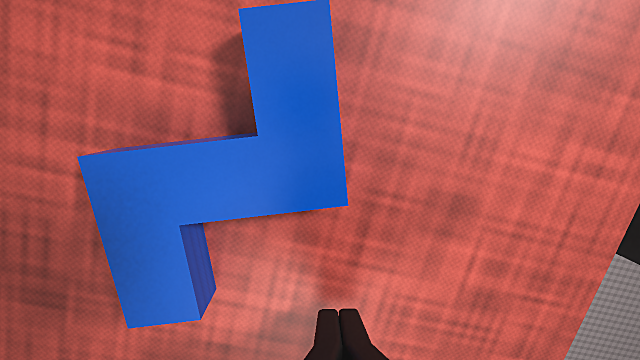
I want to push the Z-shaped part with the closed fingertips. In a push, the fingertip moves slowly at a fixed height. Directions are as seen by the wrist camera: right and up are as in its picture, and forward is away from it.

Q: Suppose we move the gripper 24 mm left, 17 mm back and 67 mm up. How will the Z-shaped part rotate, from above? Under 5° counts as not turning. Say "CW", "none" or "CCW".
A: CCW
